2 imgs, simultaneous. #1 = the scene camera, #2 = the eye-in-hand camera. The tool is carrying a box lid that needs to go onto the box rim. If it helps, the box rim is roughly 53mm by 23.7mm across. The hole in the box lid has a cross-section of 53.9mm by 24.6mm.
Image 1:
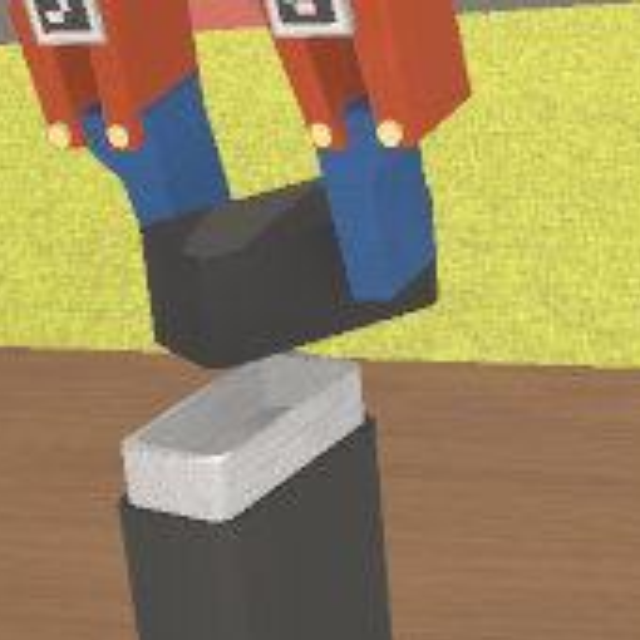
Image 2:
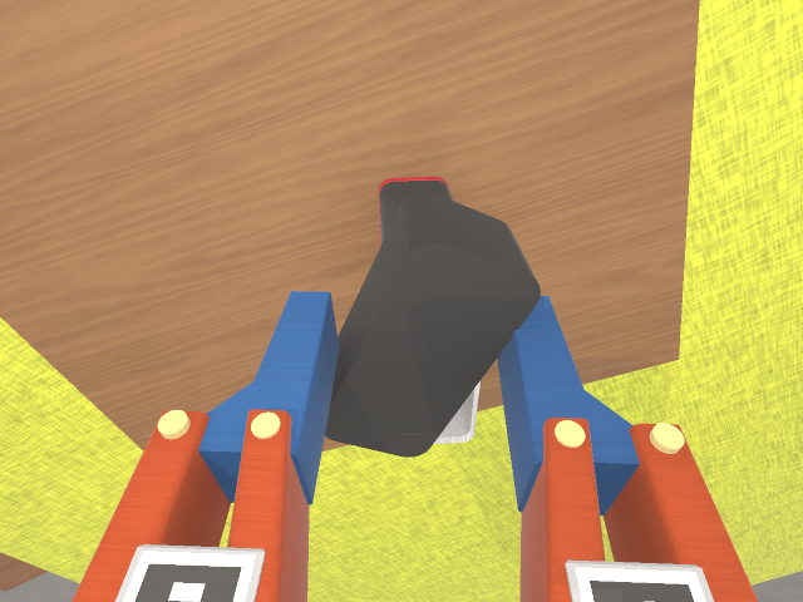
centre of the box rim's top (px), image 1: (243, 403)
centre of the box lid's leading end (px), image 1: (297, 320)
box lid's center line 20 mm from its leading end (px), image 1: (288, 222)
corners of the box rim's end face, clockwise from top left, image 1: (114, 446), (266, 345), (365, 362), (217, 466)
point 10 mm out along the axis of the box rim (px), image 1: (237, 353)
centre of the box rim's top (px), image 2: (440, 387)
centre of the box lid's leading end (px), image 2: (412, 304)
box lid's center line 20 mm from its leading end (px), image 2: (419, 360)
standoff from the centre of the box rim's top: 3.3 mm
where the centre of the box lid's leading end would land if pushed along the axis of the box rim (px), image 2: (411, 296)
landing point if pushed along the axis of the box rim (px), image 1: (299, 335)

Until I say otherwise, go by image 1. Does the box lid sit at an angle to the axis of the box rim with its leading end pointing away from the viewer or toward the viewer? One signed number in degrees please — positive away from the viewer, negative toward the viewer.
-1

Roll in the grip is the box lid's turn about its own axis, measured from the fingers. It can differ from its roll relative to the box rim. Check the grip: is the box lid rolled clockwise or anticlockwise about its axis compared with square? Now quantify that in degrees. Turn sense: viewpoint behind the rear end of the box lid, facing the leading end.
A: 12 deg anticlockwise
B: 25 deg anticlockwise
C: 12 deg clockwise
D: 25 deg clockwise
D

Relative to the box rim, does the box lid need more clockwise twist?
No.

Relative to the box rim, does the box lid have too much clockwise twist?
Yes.

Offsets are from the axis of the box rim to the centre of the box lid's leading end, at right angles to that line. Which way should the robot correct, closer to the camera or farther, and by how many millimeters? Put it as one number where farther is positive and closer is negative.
-32.2 mm

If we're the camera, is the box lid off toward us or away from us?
away from us

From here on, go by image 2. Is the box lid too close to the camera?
Yes.

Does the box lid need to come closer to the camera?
No.
